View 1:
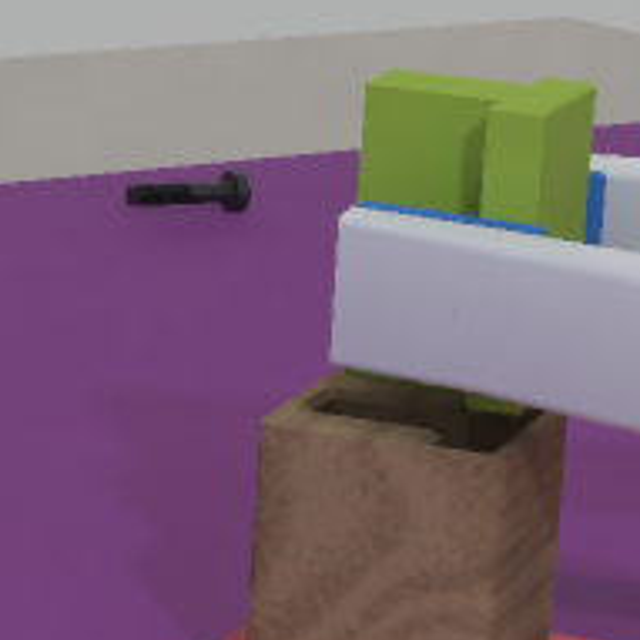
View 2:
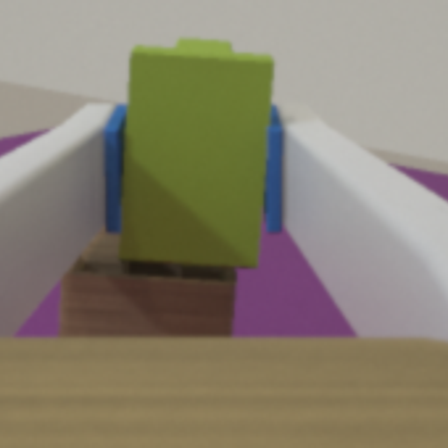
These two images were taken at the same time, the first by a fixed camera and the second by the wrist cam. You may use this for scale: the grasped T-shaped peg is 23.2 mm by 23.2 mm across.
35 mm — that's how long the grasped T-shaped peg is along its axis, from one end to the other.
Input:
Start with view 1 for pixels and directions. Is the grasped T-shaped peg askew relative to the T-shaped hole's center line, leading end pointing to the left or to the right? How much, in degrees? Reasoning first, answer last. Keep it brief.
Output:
Leading end at (451, 382)
30 mm back along its center line: (471, 131)
If it were straight, that would be at (471, 131)
The difference has a component of 0.0 px to the right
At about 8.66 px/mm, that's 0.0 / 8.66 = 0.0 mm
Its top leans asin(0.0 / 30) = 0° that way
=> 0°

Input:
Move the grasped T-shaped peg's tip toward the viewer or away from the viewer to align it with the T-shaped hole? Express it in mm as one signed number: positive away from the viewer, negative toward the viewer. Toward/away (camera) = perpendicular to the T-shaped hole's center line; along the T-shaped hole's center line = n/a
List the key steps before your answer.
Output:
View 1: leading end at (451, 382), T-shaped hole at (416, 413)
View 2: leading end at (190, 244), T-shaped hole at (154, 252)
Let g be the gap along the axis, d the offset away from view 1's camera, and s the offset to the right in view 1
s ≈ 3.8 mm
In view 1 it looks 3.9 mm out along the axis: 0.97 g + 0.25 d = 3.9
In view 2 it looks 6.2 mm across the axis (right is positive): 0.97 d + 0.23 s = 6.2
Solving: g = 2.6 mm, d = 5.5 mm
=> -5.5

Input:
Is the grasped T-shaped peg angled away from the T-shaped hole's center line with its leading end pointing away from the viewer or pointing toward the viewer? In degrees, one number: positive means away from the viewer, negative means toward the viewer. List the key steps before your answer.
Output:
If it were straight, the grasped T-shaped peg would be seen about 76° from end-on
It's seen about 76° from end-on
Its top leans 76 - 76 = 0°
=> 0
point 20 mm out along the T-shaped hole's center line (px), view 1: (429, 245)
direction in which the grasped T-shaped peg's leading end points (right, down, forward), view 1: [-0.06, 0.98, 0.18]
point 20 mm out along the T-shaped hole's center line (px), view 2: (161, 144)
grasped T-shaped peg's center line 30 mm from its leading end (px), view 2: (201, 77)
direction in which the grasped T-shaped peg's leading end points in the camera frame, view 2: [-0.07, 0.98, 0.19]
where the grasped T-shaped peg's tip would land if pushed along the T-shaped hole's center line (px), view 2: (189, 259)
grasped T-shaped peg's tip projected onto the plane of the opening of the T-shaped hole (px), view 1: (450, 404)

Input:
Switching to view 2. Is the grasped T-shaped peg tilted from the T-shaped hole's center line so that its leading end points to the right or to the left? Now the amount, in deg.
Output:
0°
